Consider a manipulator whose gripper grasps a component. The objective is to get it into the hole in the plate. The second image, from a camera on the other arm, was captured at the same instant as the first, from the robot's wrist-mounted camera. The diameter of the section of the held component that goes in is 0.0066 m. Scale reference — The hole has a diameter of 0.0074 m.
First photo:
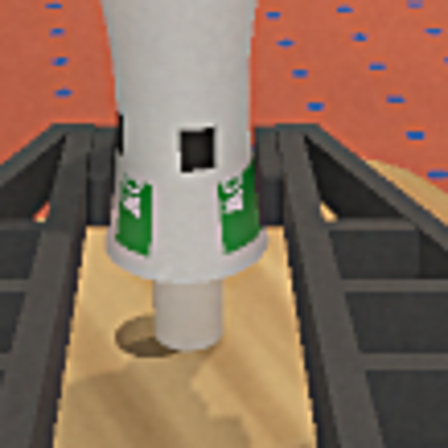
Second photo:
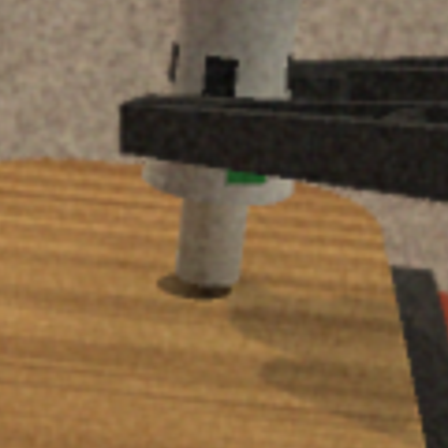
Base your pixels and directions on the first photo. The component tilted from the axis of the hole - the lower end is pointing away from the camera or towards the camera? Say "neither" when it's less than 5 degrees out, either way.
neither

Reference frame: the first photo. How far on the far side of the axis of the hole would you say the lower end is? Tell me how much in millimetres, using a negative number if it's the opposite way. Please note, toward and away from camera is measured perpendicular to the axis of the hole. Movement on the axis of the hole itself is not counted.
0.0
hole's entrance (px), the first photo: (154, 335)
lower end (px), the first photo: (189, 331)
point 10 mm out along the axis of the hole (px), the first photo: (149, 241)
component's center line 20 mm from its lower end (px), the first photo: (183, 139)
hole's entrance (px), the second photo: (193, 286)
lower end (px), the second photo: (206, 275)
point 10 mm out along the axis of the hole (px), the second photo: (204, 190)
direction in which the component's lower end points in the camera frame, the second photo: [-0.09, 0.92, 0.38]
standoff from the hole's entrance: 0.2 mm
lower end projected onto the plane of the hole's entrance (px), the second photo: (206, 277)
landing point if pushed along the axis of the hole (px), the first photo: (189, 333)
